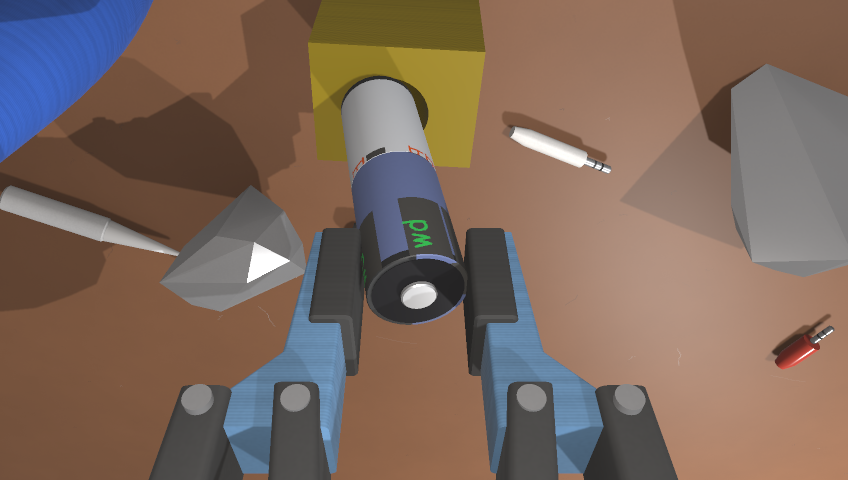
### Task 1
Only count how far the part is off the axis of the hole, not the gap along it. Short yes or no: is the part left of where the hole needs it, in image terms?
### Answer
Yes
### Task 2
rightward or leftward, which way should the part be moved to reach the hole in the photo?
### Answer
rightward
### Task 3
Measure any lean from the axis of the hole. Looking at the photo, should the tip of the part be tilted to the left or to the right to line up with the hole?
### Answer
To the right.
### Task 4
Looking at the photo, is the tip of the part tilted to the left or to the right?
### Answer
To the left.
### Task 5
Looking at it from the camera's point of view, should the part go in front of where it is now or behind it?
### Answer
behind
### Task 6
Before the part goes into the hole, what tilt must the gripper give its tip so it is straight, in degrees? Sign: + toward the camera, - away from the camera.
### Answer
+1.9°
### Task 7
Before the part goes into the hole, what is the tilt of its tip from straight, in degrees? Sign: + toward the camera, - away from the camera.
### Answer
-1.9°
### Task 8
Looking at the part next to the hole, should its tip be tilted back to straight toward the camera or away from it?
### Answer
Its tip should be tilted back toward the camera.
